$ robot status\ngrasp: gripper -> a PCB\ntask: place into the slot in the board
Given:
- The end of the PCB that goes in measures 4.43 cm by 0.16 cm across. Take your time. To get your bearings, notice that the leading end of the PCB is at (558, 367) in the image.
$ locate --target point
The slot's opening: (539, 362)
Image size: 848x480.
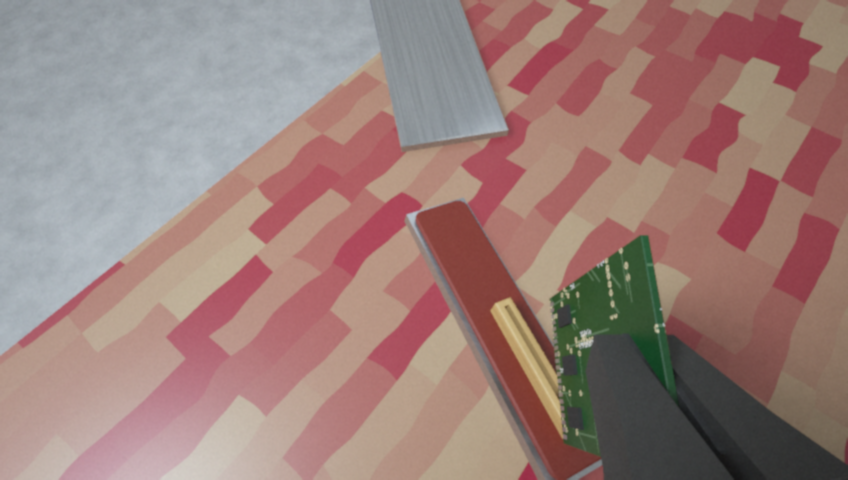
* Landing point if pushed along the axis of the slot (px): (549, 373)

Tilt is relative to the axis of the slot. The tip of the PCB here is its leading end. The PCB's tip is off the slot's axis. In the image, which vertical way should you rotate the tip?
Down

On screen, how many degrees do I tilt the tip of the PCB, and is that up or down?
13°, down
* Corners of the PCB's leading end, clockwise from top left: (549, 299), (554, 299), (568, 442), (563, 442)
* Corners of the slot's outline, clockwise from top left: (504, 306), (508, 304), (580, 426), (575, 429)
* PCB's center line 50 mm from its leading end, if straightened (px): (646, 303)

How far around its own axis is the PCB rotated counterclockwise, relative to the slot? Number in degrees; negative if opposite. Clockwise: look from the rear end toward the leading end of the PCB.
-24

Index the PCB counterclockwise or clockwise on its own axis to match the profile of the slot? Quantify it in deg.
Counterclockwise, 24°
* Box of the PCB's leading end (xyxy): [549, 299, 568, 442]
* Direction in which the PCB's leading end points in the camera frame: [0.00, 0.32, 0.95]

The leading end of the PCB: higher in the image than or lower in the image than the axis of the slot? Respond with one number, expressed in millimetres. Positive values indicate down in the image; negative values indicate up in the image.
4
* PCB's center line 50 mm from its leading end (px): (630, 355)

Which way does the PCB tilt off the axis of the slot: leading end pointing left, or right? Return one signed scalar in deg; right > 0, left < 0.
7

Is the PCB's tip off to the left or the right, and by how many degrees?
The right, 7°
